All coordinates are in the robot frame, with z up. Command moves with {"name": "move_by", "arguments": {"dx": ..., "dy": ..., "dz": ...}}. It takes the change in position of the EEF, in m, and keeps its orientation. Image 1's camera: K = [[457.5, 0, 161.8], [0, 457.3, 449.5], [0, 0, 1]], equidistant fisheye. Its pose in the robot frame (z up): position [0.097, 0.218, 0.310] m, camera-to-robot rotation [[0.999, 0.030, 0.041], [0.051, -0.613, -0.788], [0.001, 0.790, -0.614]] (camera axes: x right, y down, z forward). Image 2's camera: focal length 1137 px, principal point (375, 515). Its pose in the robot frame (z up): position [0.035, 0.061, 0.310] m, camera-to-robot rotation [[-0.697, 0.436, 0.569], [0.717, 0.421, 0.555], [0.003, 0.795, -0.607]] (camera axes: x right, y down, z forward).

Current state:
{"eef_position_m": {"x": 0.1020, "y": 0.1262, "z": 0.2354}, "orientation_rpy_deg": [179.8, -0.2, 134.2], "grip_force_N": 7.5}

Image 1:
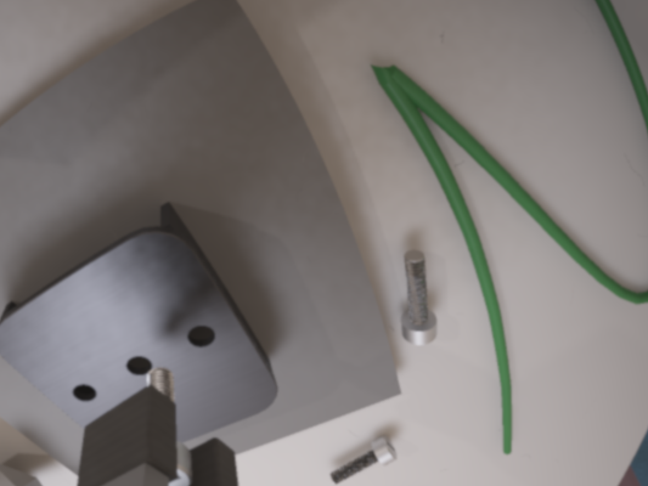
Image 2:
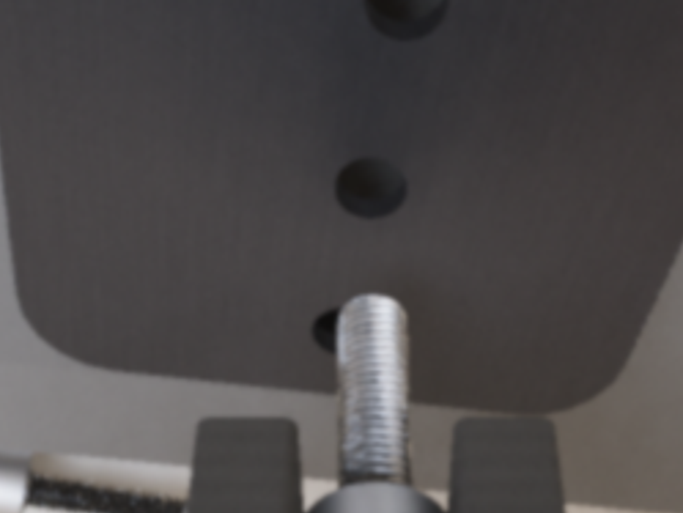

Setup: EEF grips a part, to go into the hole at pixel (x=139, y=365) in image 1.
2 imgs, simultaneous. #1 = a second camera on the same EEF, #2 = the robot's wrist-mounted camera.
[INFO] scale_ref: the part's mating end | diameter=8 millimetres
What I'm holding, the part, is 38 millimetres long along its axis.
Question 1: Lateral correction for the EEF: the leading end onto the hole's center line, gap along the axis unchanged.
{"name": "move_by", "arguments": {"dx": -0.0066, "dy": -0.0067, "dz": 0.0000}}
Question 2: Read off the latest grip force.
7.5 N
